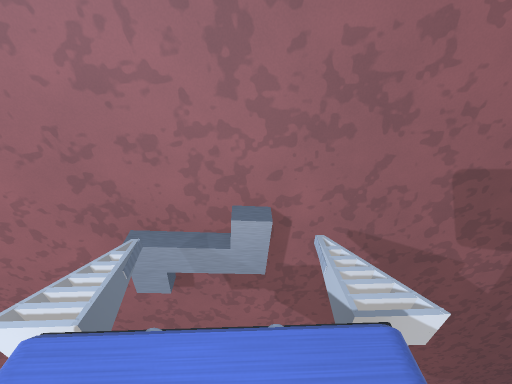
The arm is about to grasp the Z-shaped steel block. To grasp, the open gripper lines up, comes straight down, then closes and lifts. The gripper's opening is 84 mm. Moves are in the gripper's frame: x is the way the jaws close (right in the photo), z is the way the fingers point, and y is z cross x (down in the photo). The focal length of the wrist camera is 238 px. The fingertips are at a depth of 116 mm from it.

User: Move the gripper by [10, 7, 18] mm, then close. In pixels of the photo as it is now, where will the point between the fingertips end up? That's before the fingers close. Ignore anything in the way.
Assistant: [249, 227]

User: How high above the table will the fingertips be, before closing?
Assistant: 11 mm

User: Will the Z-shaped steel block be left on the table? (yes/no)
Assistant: no

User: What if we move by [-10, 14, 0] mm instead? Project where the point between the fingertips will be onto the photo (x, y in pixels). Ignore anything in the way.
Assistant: [210, 260]

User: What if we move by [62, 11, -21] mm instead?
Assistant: [365, 289]

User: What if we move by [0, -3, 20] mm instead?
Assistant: [230, 210]
